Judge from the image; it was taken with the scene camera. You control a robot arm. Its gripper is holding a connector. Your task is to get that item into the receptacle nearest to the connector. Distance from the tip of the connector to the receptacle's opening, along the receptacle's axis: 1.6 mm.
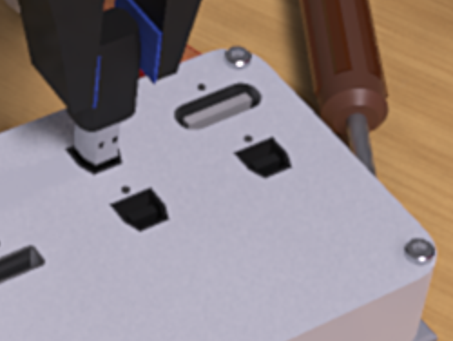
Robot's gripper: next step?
It's lined up and straight, so push it straight in.
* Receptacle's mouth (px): (96, 155)
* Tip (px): (97, 150)
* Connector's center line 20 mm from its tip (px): (102, 84)
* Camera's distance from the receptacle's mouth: 42.7 cm
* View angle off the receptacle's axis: 44 degrees
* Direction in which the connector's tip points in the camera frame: [-0.03, 0.72, 0.69]
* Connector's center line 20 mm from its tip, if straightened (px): (102, 84)
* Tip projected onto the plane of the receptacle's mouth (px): (97, 155)
